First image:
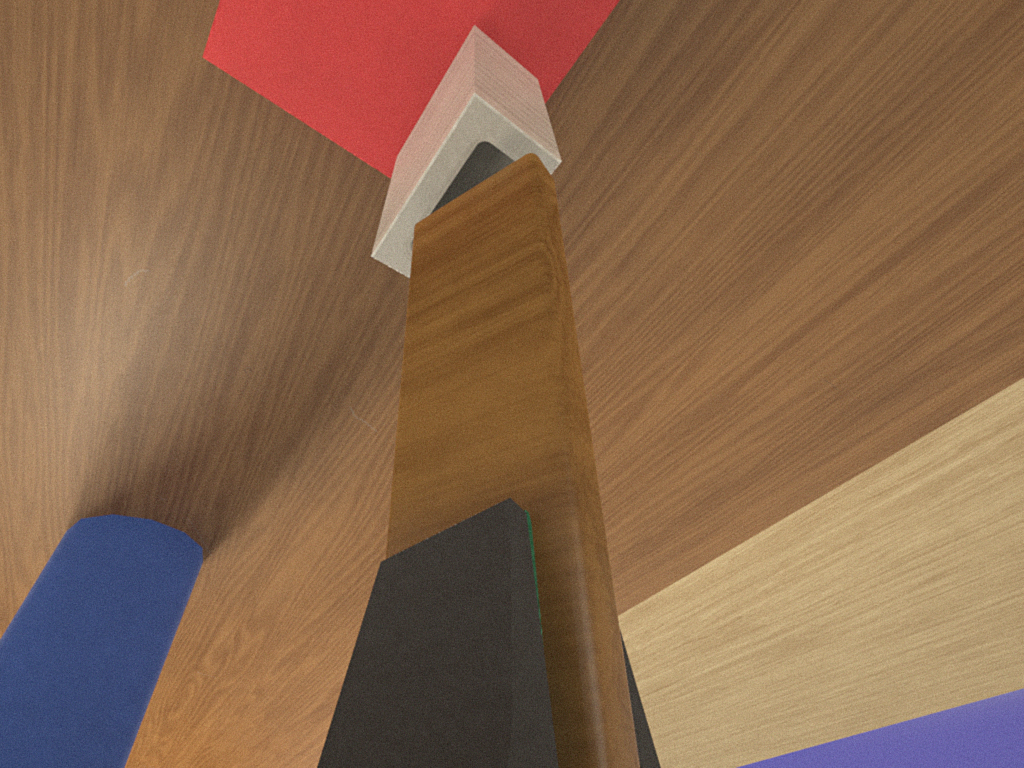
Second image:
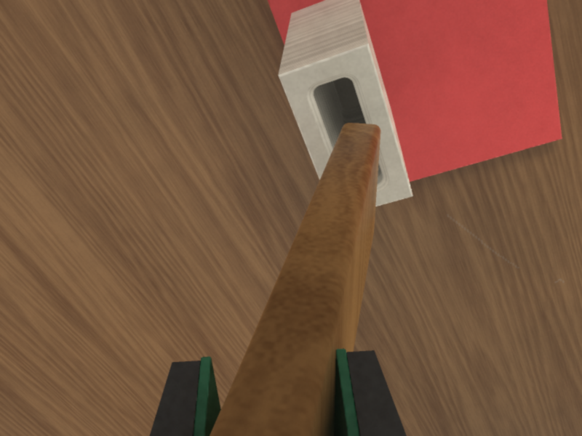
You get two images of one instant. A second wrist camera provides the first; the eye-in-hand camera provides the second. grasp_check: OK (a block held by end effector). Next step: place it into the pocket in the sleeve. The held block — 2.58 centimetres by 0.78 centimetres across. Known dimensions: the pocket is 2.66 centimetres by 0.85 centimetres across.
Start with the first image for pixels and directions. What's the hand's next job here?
Swing the block's back end 11 degrees toward the viewer, pivoting on its tip. Roll it 19 degrees anticlockwise, as seen from its back end. Move the block 0.0038 m to the left and 0.0052 m away from the viewer. Then push it straight in.
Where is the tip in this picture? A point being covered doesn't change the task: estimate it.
(481, 203)
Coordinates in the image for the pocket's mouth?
(461, 212)
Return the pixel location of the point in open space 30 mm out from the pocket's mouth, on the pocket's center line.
(457, 305)
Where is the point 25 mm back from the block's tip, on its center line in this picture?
(484, 310)
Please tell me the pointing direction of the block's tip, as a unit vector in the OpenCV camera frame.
[-0.05, -0.83, 0.55]
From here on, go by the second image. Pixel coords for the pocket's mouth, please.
(349, 140)
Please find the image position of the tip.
(358, 181)
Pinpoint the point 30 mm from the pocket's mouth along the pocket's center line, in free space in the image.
(356, 218)
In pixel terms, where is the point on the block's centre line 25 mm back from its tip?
(343, 239)
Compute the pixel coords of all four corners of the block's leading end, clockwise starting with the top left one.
(346, 124), (377, 126), (370, 233), (342, 230)
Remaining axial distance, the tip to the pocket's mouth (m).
0.0071 m
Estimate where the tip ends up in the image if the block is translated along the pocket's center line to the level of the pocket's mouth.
(357, 165)
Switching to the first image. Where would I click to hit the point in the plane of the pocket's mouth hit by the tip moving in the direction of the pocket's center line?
(481, 186)
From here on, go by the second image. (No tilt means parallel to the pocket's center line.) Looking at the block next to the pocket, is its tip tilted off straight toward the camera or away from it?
Its tip is tilted off away from the camera.
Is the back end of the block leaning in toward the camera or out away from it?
toward
